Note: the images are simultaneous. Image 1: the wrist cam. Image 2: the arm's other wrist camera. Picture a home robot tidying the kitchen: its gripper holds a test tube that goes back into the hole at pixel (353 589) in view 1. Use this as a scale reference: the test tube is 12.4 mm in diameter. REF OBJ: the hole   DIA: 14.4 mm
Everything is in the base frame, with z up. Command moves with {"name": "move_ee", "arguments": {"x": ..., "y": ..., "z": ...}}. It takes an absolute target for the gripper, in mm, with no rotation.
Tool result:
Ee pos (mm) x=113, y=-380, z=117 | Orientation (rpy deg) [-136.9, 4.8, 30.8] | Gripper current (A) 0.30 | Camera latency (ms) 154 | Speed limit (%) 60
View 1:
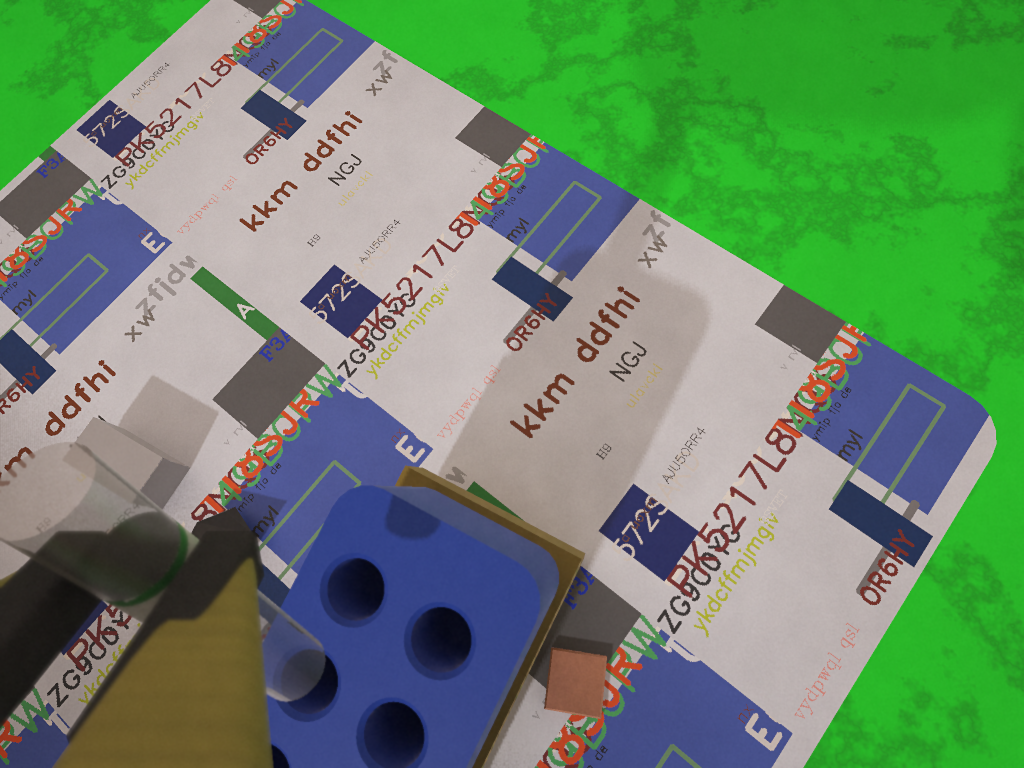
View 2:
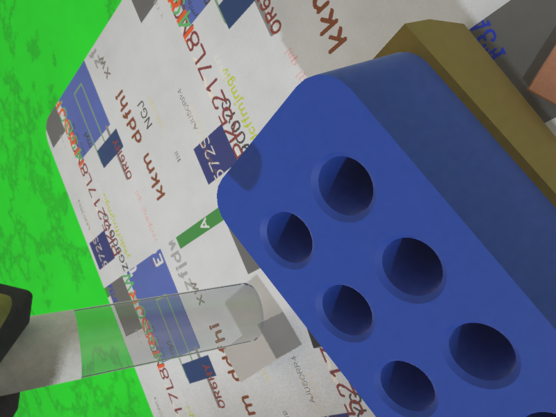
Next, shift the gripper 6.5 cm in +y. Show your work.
Now at x=113, y=-380, z=117
Move by x=0, y=65, z=0
x: 113 + 0 = 113
y: -380 + 65 = -315
z: 117 + 0 = 117
Final answer: {"name": "move_ee", "arguments": {"x": 113, "y": -315, "z": 117}}
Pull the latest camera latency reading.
154 ms
